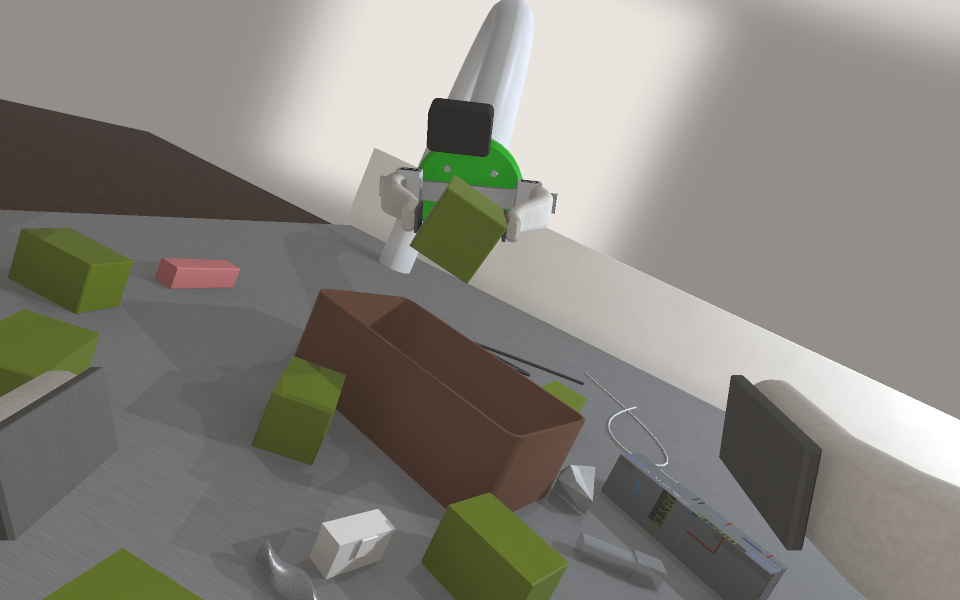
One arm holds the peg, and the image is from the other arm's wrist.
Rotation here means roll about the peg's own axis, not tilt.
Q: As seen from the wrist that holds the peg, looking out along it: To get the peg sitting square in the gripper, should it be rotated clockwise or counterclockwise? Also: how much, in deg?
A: clockwise, 29.0°
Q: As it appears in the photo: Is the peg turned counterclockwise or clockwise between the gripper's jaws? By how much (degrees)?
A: clockwise, 29.0°
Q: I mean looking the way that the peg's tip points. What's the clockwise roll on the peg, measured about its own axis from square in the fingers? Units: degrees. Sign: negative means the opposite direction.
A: -29.0
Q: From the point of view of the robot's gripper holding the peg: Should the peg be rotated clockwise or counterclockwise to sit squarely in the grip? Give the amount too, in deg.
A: clockwise, 29.0°
